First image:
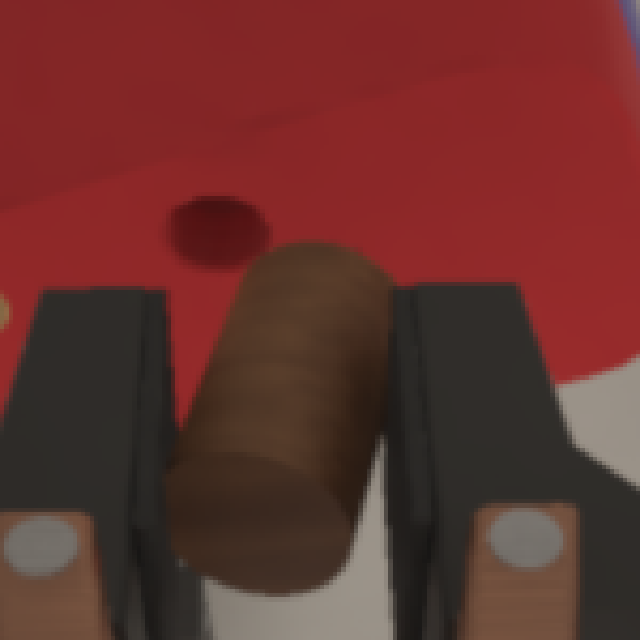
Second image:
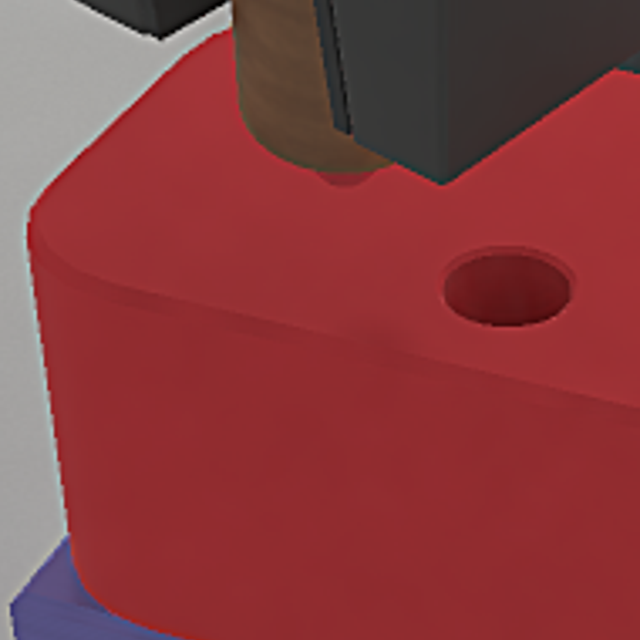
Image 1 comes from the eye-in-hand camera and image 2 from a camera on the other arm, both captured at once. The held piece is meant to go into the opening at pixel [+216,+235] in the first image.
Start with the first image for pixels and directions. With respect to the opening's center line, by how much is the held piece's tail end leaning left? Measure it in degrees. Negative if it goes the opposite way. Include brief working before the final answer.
Tip at (341, 260)
30 mm back along its center line: (257, 512)
If it were straight, that would be at (348, 566)
The difference has a component of 92.5 px left
At about 13.96 px/mm, that's 92.5 / 13.96 = 6.6 mm
Its tail end leans asin(6.6 / 30) = 13° that way, so its tip points right
So: 13
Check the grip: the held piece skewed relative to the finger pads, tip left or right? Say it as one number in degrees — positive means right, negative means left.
14
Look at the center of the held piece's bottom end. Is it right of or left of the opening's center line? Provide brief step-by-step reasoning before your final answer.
Tip at (341, 260), opening at (216, 235)
Gap along the axis ≈ 7.9 mm
Pushed straight in, it lands at (339, 193)
Its miss has a component of 122.6 px right
Scale that way ≈ 11.3 px/mm
Offset = 122.6 / 11.3 = 10.8 mm
So: right
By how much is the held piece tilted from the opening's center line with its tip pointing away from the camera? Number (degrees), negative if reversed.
10
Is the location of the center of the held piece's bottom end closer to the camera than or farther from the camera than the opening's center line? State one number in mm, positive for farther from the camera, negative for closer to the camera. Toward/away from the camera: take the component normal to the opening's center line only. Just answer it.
-5.6
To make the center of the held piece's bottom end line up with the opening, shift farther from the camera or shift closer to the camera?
farther
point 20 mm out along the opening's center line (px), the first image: (209, 414)
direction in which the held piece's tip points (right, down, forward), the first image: [0.22, -0.65, 0.73]
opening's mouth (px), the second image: (507, 285)
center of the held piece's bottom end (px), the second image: (345, 166)
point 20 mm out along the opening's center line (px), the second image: (509, 44)
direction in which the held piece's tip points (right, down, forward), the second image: [-0.10, 0.61, 0.78]
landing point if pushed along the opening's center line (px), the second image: (348, 256)
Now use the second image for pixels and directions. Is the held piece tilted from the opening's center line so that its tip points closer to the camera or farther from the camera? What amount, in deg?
farther, 16 degrees
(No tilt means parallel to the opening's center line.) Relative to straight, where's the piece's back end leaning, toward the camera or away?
It's leaning toward the camera.
